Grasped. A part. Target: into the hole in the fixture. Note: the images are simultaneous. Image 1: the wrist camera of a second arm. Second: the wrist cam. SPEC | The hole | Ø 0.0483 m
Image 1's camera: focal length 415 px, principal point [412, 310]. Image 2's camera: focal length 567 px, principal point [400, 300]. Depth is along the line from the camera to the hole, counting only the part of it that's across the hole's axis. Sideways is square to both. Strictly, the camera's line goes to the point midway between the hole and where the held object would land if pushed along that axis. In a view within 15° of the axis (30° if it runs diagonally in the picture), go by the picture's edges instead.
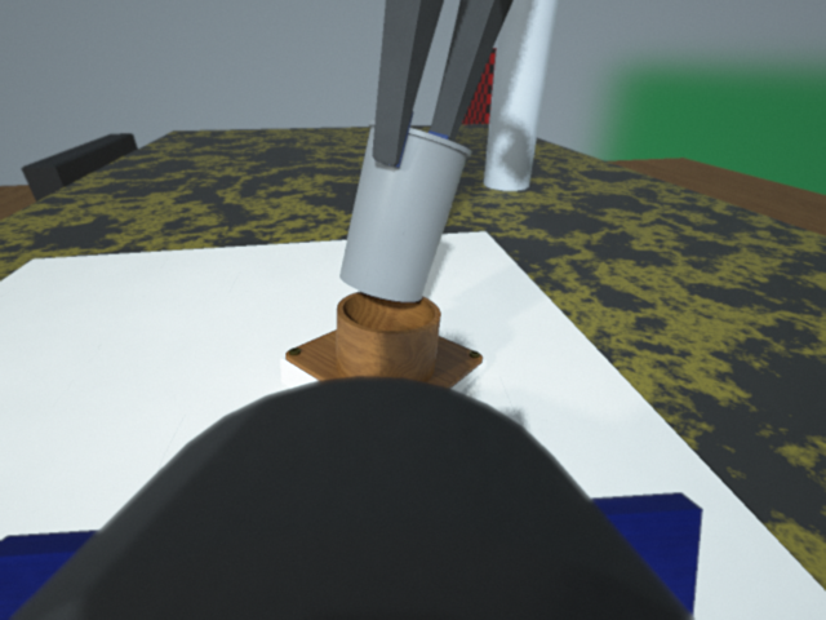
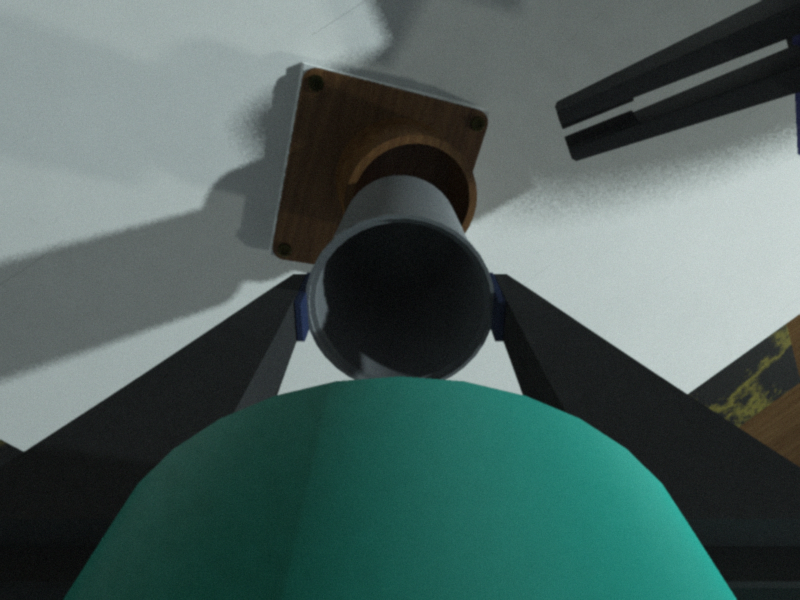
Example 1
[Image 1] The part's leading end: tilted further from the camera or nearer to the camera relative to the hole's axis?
nearer

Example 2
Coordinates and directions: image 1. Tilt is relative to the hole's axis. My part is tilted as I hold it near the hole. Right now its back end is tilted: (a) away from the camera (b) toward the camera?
a

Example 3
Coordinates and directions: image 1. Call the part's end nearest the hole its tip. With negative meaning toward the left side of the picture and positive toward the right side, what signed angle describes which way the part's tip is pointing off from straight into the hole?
-11°

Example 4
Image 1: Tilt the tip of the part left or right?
Right

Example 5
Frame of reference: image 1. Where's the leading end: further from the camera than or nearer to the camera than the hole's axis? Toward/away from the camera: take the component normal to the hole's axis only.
further

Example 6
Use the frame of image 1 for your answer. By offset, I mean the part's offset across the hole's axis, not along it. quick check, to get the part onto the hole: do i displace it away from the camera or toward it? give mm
toward the camera, 9.6 mm
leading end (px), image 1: [381, 285]
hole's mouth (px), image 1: [389, 308]
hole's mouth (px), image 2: [411, 204]
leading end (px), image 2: [399, 233]
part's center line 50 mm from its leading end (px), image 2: [399, 275]
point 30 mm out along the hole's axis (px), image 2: [429, 231]
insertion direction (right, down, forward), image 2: [-0.20, -0.47, 0.86]
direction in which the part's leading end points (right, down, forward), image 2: [0.00, -0.37, 0.93]
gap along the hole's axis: 9.0 mm
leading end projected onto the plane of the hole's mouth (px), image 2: [395, 225]
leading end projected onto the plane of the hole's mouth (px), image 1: [380, 300]
